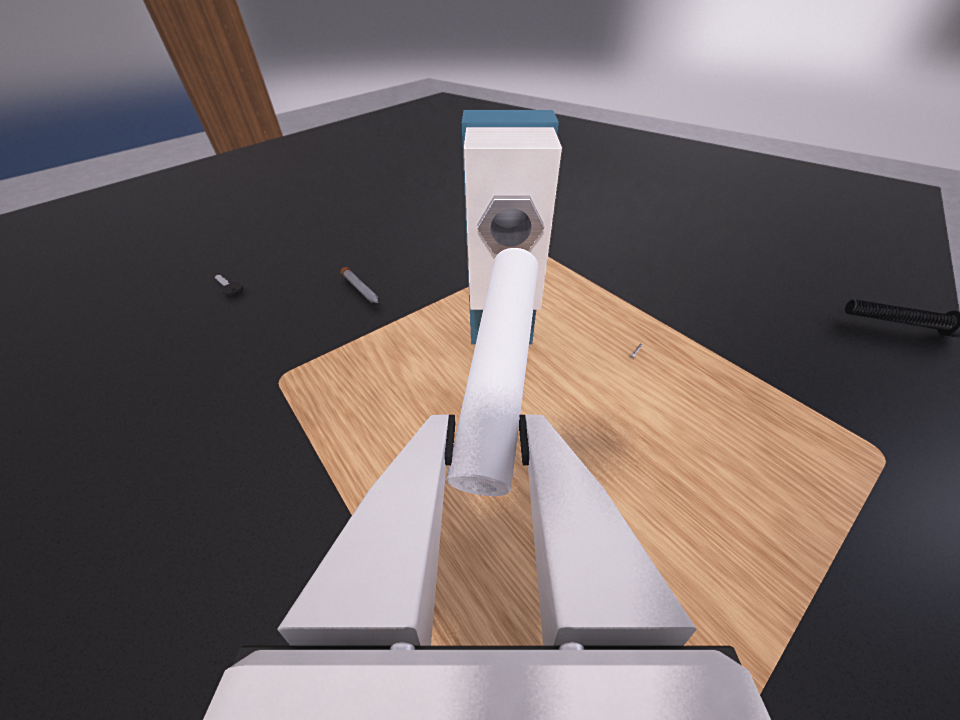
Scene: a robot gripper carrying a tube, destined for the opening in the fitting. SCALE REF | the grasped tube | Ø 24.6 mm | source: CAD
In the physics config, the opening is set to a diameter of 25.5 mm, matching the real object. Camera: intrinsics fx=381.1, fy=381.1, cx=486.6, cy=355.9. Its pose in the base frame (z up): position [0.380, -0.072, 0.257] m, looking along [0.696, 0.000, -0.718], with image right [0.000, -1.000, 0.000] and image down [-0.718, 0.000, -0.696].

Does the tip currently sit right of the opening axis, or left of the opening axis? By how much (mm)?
Right, 0.8 mm
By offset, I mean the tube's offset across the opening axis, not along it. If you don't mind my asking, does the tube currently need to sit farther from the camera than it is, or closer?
closer
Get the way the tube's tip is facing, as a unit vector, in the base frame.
[0.97, -0.16, 0.17]
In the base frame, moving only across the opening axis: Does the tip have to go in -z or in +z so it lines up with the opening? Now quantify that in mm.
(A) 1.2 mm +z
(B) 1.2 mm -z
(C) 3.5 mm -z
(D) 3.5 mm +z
A
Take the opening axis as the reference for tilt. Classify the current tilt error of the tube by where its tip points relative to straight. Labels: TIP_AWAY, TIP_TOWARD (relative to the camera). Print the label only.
TIP_TOWARD
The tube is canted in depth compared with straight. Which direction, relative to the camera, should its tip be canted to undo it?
Away from the camera
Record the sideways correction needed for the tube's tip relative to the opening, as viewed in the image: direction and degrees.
Left, 10.4°
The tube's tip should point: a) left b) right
a
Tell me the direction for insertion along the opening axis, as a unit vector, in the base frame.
[1.00, 0.00, 0.00]
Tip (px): (515, 265)
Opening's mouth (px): (510, 228)
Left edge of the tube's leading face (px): (493, 265)
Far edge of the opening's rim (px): (512, 246)
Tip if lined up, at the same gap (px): (514, 264)
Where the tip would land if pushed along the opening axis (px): (512, 229)
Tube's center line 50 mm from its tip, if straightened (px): (521, 326)
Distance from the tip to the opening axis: 1.5 mm
